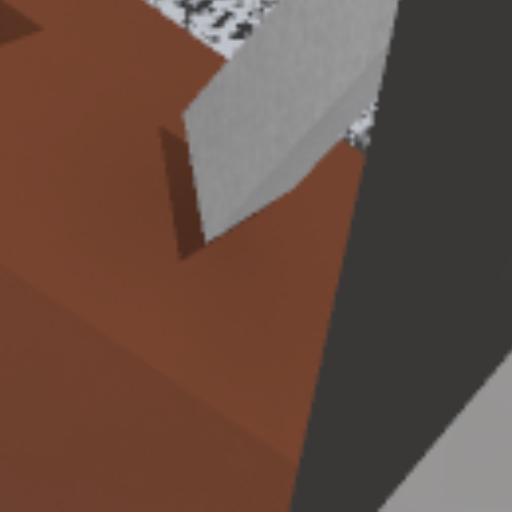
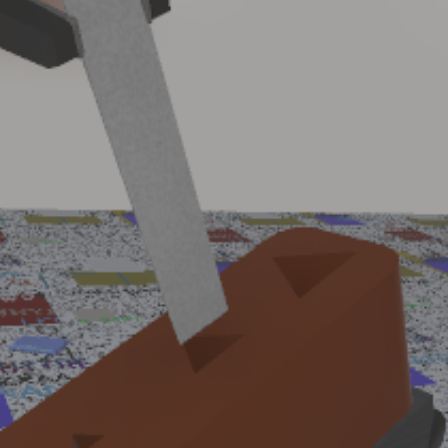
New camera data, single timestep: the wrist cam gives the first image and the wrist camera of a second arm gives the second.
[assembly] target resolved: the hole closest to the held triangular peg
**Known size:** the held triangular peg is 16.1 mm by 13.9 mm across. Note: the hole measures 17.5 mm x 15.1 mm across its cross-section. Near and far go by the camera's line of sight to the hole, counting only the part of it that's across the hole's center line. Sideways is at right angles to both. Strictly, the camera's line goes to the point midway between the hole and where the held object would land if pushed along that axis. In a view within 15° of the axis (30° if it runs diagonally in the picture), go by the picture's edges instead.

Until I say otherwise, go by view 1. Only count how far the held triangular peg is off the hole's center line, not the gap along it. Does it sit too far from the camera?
No.
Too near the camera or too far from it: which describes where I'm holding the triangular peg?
Too near the camera.
